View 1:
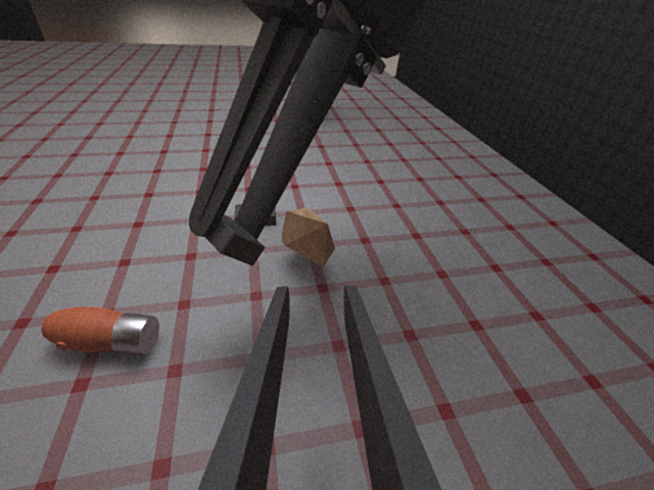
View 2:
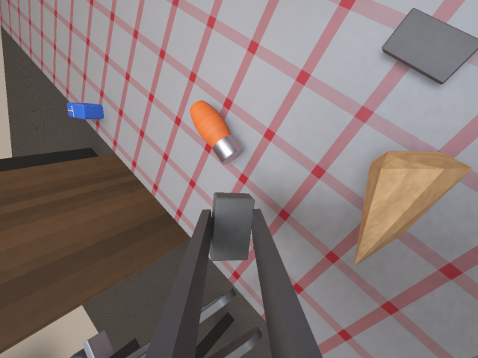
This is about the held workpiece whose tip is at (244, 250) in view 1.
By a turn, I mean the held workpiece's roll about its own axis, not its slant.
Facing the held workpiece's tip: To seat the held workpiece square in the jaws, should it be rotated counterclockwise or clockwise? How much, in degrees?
counterclockwise, 10.7 degrees
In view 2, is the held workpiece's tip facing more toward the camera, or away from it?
away
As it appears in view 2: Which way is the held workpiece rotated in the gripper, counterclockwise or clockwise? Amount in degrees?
counterclockwise, 10.7 degrees
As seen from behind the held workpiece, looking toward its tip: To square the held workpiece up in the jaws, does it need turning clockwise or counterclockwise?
clockwise
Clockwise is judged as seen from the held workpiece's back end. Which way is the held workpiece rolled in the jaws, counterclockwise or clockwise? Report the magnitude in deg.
counterclockwise, 10.7 degrees
